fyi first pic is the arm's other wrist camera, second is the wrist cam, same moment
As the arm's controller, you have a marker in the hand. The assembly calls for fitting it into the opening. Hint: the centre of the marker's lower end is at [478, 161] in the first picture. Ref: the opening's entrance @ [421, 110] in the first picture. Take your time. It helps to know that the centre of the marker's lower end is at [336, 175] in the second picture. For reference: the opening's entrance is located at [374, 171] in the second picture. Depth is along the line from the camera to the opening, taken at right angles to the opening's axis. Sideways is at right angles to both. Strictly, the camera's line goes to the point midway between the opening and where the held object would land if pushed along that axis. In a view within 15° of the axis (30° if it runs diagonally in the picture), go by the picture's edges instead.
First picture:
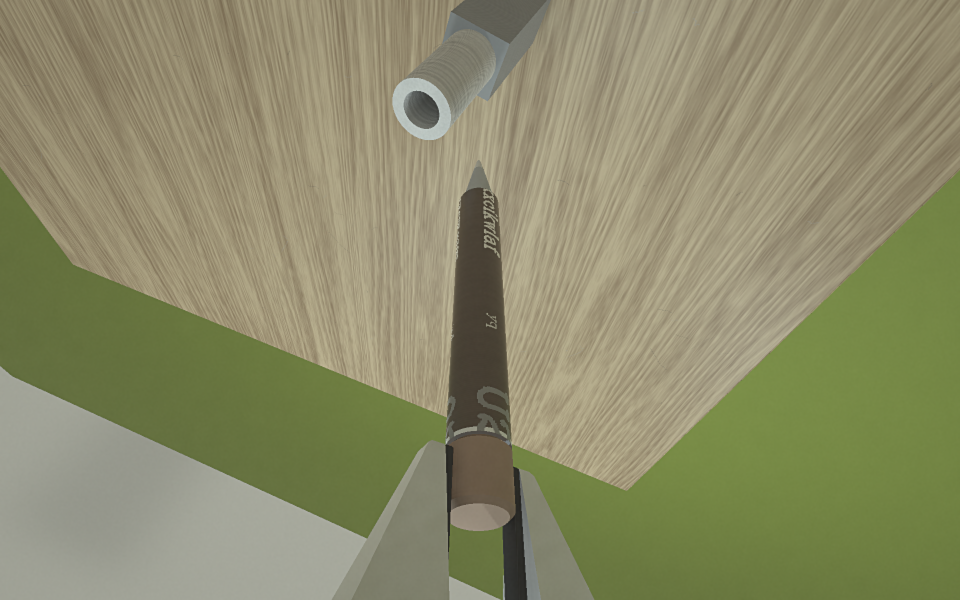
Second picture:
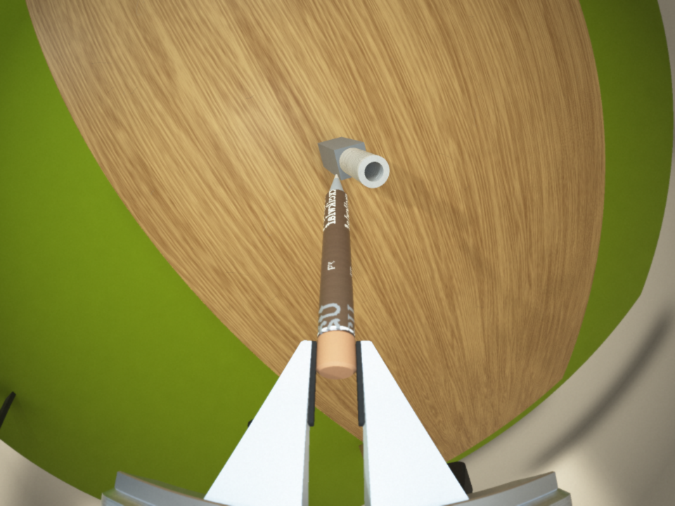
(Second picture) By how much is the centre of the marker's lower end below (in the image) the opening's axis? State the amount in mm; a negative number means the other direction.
14.4
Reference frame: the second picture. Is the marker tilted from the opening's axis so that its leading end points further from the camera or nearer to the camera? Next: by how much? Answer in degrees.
4° further
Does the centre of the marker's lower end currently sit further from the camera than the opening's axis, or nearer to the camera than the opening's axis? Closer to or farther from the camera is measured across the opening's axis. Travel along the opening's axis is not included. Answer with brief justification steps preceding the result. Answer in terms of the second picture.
The second picture: leading end at [336, 175], opening at [374, 171]
The first picture: leading end at [478, 161], opening at [421, 110]
Let g be the gap along the axis, d the offset away from the second picture's camera, and s the offset downward in the second picture
s ≈ 14.4 mm
In the second picture it looks -20.2 mm out along the axis: 0.41 g + 0.91 d - 0.08 s = -20.2
In the first picture it looks -2.4 mm out along the axis: 0.61 g - 0.3 d - 0.74 s = -2.4
Solving: g = 2.7 mm, d = -22.1 mm
So: nearer
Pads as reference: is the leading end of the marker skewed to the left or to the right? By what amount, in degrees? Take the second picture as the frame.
0°
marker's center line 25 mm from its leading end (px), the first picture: [478, 198]
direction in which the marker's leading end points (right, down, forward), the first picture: [0.00, -0.68, 0.74]
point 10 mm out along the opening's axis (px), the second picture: [379, 174]
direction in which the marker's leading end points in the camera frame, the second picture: [0.00, -0.68, 0.74]
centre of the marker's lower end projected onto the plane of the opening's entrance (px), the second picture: [335, 174]
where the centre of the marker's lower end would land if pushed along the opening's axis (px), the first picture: [481, 157]
